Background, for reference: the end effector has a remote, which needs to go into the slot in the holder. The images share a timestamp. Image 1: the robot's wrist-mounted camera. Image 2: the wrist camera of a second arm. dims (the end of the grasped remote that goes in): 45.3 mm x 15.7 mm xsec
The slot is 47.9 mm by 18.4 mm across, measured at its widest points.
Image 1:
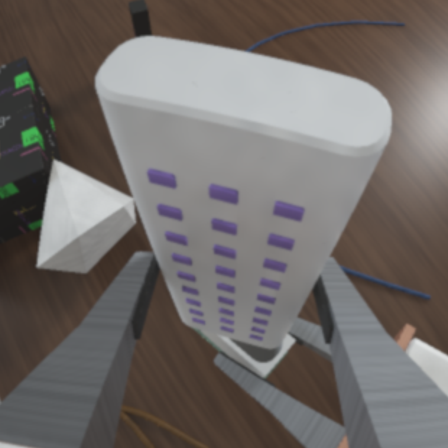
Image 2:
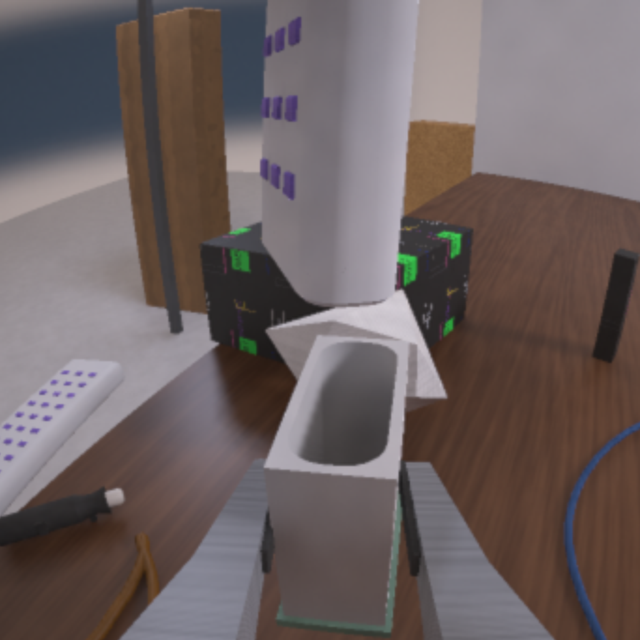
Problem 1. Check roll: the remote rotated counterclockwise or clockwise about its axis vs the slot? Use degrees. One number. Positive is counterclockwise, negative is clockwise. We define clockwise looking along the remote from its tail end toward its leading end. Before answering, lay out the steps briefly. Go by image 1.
Across its leading end, its midline runs from (184, 306) to (282, 334)
Matched to the slot, that would run from (195, 288) to (272, 353)
So it's rolled about 25° counterclockwise
Final answer: 25

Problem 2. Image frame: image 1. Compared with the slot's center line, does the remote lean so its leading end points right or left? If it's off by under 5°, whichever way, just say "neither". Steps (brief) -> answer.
Leading end at (233, 320)
50 mm back along its center line: (233, 279)
If it were straight, that would be at (235, 287)
The difference has a component of 1.2 px left
At about 3.23 px/mm, that's 1.2 / 3.23 = 0.4 mm
Its tail end leans asin(0.4 / 50) = 0° that way
Final answer: neither

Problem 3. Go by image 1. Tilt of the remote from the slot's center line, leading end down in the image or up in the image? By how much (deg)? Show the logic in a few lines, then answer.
Leading end at (233, 320)
50 mm back along its center line: (233, 279)
If it were straight, that would be at (235, 287)
The difference has a component of 7.4 px up in the image
At about 3.09 px/mm, that's 7.4 / 3.09 = 2.4 mm
Its tail end leans asin(2.4 / 50) = 3° that way, so its leading end points down in the image
Final answer: 3° down

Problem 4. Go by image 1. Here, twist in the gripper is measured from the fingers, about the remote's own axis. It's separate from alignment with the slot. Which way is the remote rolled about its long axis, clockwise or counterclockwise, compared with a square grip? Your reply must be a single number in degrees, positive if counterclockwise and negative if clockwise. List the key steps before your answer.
Across its leading end, its midline runs from (184, 306) to (282, 334)
Square in the fingers, that would run from (181, 319) to (284, 321)
So it's rolled about 15° clockwise
Final answer: -15

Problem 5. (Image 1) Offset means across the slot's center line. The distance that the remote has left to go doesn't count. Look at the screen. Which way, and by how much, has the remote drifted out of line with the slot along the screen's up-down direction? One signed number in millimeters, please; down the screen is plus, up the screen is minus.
+4.7 mm

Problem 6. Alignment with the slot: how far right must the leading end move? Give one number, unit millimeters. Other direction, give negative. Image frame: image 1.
3.4

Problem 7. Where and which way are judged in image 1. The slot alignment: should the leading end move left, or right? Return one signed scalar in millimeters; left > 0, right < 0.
-3.4

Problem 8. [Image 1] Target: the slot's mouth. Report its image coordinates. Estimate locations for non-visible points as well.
(239, 323)

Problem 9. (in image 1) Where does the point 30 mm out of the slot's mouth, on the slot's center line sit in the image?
(241, 308)

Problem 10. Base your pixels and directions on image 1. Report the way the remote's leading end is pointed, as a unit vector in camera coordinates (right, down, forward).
[-0.06, 0.42, 0.91]

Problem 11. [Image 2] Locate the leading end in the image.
(318, 265)

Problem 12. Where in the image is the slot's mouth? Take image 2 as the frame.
(349, 392)

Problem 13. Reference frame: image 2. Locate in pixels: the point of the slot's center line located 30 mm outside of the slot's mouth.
(350, 252)

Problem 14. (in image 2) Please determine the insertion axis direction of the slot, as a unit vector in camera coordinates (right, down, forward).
[-0.03, 0.79, 0.61]

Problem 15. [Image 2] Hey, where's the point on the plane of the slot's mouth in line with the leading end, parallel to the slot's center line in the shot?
(321, 391)

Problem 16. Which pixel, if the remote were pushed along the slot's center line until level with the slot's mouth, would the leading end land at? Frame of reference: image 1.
(232, 332)

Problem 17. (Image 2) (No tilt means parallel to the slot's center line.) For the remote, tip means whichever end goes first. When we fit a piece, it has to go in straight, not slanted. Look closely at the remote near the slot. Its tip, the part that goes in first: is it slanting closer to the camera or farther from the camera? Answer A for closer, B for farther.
A
